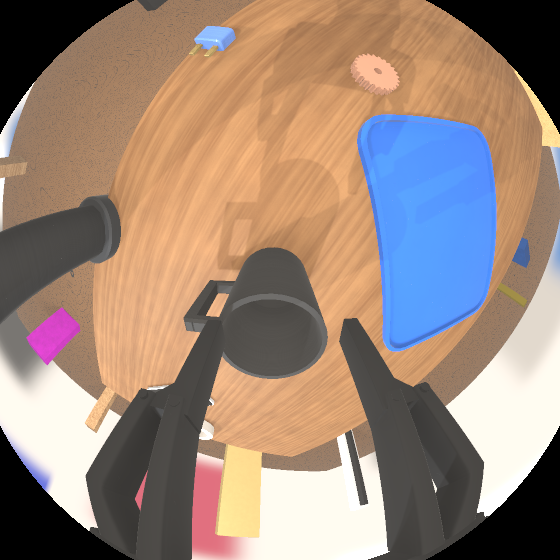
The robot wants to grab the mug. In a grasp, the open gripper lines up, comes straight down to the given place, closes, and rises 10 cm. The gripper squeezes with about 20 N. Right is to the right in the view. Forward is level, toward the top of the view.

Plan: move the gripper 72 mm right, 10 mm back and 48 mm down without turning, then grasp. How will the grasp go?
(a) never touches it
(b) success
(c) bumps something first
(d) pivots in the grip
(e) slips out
c

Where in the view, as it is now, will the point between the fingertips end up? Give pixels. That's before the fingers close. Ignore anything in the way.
[363, 303]

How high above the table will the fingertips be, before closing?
57 mm
